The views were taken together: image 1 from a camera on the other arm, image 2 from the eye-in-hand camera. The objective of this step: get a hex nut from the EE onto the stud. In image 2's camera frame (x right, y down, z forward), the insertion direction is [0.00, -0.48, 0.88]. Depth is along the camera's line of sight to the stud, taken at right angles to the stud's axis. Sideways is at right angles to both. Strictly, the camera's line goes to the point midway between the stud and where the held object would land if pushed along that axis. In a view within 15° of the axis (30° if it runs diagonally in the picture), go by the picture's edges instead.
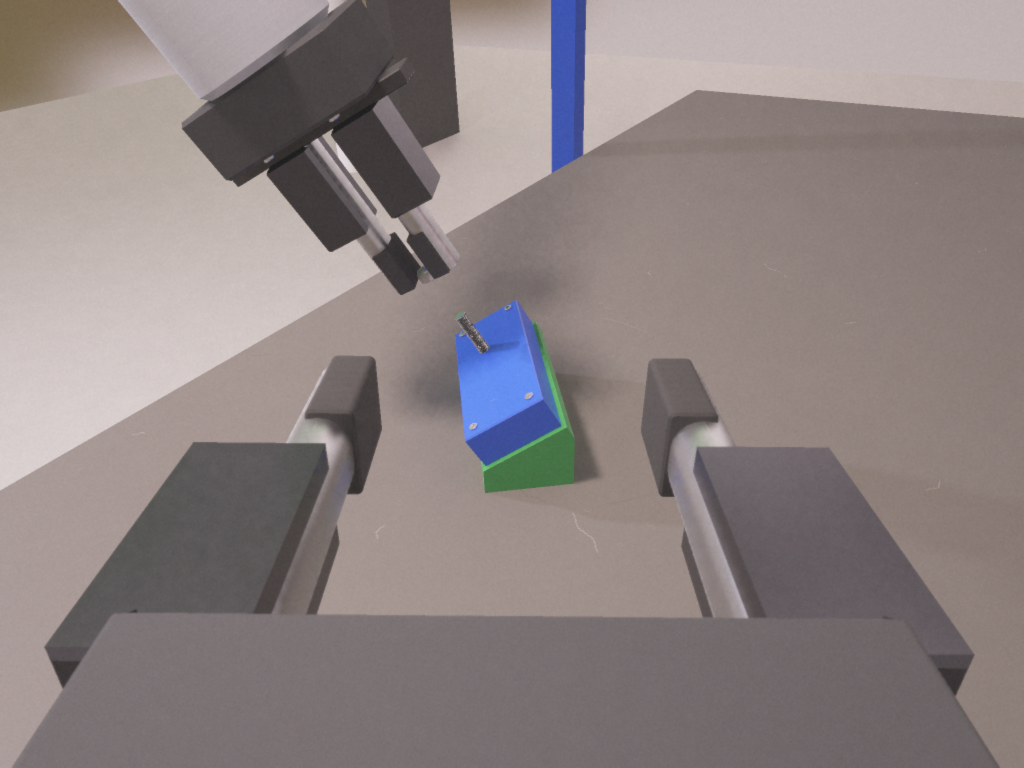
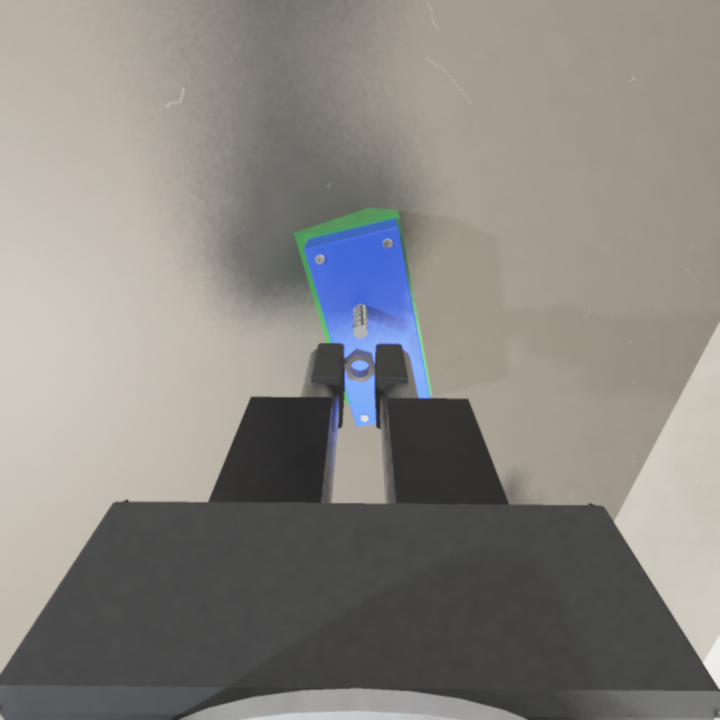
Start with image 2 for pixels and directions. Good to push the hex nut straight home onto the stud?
Yes. It's lined up and straight, so guide it straight on.
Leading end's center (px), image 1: (431, 276)
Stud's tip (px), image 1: (459, 315)
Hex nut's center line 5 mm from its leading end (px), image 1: (425, 268)
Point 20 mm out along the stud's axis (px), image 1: (436, 284)
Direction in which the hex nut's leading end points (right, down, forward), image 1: [0.50, 0.68, 0.53]
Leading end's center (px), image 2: (360, 362)
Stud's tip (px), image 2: (360, 332)
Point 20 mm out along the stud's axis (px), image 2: (359, 356)
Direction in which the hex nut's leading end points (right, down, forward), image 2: [0.00, -0.48, 0.88]
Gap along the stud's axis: 24.6 mm
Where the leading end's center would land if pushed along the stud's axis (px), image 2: (360, 332)
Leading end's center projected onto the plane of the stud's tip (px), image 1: (459, 315)
